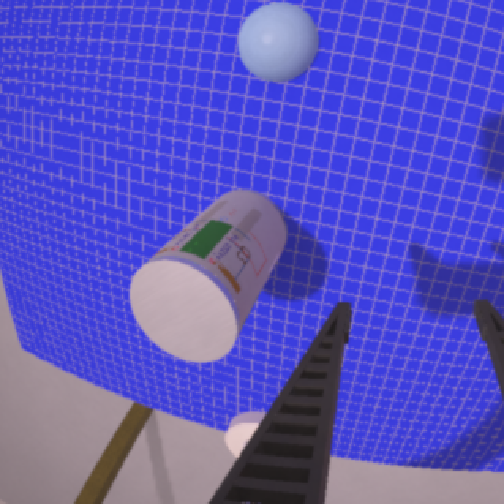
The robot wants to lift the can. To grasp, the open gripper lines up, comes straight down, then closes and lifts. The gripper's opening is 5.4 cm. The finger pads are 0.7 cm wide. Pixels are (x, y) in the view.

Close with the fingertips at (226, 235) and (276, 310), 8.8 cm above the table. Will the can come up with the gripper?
No
